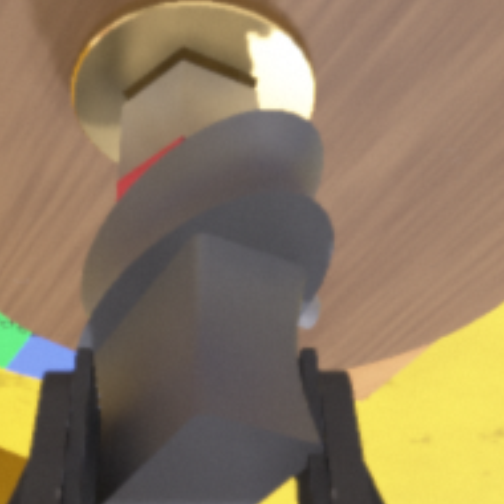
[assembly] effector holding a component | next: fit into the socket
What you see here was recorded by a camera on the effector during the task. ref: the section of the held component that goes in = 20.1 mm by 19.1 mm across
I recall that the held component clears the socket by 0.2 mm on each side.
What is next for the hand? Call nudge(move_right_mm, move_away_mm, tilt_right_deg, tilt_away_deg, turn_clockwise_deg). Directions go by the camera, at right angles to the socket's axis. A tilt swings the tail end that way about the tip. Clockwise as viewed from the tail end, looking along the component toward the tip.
nudge(0.1, 0.1, 0, 0, 0)
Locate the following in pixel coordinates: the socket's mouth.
(193, 101)
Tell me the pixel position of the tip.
(192, 111)
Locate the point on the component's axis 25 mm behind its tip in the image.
(193, 240)
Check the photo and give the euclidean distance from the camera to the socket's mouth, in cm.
15.9 cm
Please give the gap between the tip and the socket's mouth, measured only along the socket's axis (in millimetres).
2
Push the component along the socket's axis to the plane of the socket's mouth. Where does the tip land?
(193, 101)
